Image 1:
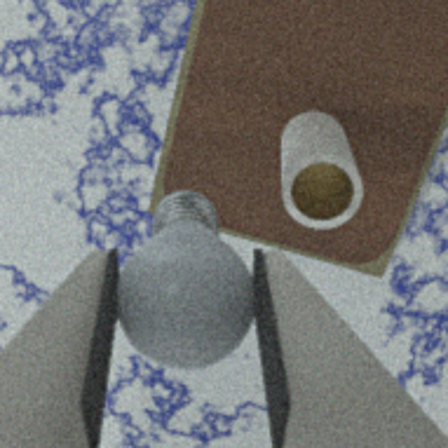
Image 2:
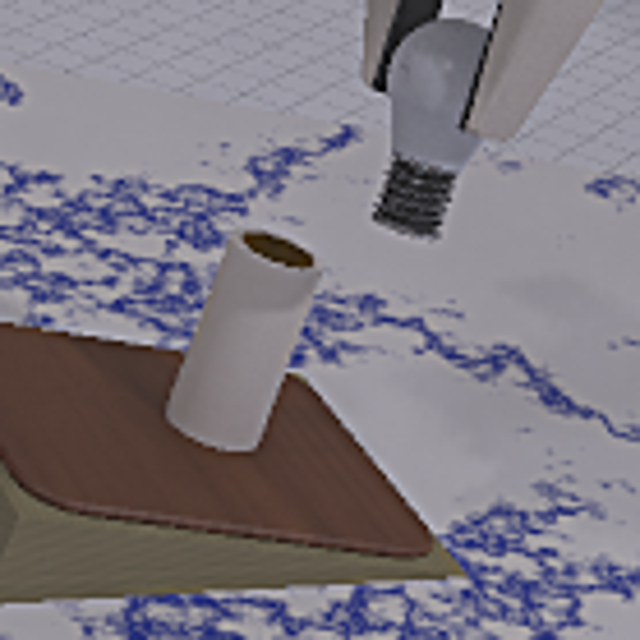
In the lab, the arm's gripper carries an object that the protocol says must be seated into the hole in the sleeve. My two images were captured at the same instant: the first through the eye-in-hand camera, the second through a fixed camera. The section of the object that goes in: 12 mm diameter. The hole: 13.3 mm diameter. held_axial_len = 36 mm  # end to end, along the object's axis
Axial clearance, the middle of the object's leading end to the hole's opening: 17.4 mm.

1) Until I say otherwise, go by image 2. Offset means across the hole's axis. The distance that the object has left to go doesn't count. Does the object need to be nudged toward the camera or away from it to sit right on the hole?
Away from it
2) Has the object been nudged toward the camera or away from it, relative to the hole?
Toward it
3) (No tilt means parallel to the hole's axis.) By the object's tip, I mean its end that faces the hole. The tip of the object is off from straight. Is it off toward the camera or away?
toward
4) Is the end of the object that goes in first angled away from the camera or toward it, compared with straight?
toward
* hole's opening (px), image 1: [322, 192]
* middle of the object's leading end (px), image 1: [185, 217]
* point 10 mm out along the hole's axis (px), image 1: [325, 211]
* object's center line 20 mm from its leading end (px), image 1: [185, 280]
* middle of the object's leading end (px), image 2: [404, 229]
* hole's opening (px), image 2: [278, 250]
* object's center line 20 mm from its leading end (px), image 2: [442, 113]
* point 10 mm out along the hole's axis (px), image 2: [297, 197]
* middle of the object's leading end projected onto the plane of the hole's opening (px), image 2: [367, 323]
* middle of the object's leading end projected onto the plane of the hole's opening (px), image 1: [197, 183]
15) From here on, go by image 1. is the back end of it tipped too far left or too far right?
right
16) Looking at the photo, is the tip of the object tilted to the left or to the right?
To the left.
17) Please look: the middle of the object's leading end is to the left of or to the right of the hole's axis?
left
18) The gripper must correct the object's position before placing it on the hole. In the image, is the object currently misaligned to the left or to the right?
To the left
